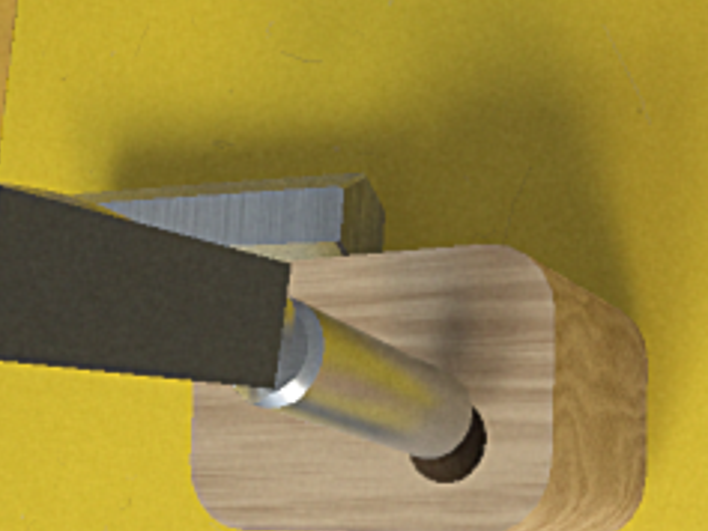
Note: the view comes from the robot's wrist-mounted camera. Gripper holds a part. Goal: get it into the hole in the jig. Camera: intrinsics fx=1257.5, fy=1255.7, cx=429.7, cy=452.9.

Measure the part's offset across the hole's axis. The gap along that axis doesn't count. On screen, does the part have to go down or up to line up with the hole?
Down
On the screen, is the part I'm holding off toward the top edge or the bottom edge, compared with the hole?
top
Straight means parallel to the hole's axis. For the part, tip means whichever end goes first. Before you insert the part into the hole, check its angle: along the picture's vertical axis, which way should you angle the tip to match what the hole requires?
Up
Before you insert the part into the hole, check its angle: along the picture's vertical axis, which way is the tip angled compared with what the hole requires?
Down
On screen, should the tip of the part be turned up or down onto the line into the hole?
up
